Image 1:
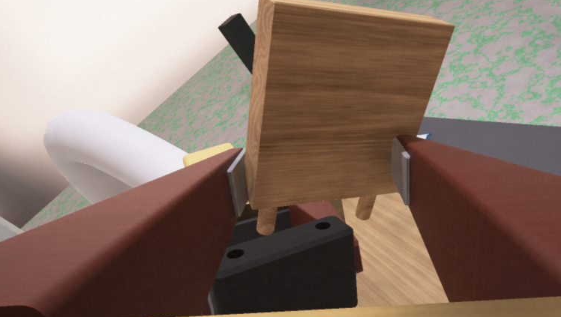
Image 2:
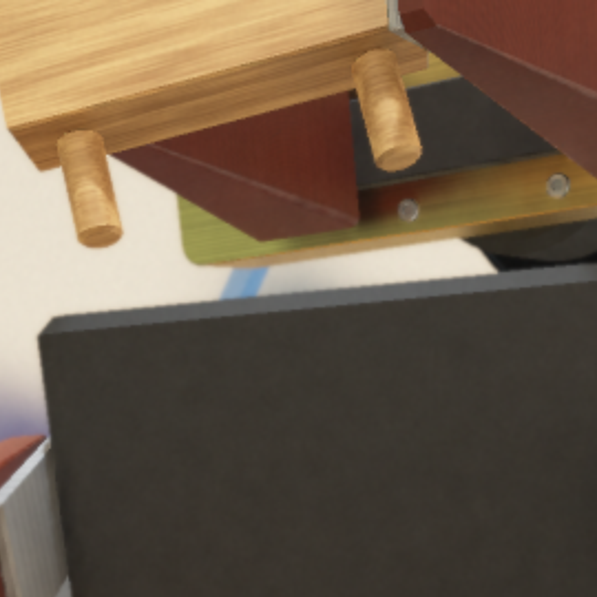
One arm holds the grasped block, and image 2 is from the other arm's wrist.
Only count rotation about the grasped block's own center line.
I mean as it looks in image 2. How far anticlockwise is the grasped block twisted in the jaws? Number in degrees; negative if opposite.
-24.4

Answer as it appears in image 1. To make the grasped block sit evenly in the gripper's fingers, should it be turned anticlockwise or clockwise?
Clockwise

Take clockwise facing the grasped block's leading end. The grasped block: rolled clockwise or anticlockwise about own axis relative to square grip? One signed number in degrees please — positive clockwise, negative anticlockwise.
24.4

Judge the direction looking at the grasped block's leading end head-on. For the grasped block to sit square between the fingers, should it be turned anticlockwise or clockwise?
Anticlockwise
